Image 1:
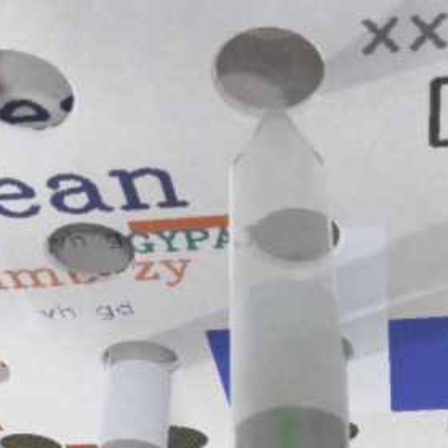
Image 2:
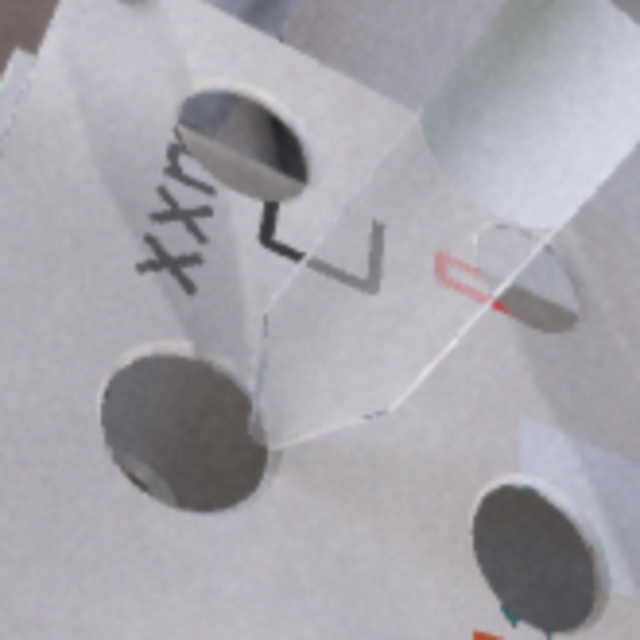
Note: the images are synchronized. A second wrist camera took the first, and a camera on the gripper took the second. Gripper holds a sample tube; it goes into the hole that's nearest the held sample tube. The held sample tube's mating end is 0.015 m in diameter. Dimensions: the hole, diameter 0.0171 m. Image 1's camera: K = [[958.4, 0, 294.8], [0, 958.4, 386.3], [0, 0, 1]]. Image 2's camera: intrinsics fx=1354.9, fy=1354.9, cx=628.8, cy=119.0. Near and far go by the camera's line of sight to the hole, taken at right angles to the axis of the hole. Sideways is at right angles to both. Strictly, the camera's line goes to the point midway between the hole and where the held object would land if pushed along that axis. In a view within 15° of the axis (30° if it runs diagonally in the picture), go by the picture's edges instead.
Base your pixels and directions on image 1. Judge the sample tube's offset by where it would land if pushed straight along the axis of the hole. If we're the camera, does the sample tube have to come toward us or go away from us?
toward us
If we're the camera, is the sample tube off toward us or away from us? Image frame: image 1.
away from us
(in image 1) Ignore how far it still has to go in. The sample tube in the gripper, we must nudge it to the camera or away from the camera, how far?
To the camera, 6.3 mm.
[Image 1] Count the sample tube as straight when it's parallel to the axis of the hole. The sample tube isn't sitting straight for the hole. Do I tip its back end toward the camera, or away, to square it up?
Away
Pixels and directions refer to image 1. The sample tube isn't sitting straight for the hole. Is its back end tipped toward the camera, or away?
Toward
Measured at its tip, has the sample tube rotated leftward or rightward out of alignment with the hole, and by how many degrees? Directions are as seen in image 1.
Leftward, 2°
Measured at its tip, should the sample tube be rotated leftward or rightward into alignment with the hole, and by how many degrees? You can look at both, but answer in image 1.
Rightward, 2°
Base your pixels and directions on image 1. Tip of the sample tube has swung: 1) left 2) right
1
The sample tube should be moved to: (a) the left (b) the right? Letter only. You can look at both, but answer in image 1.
a
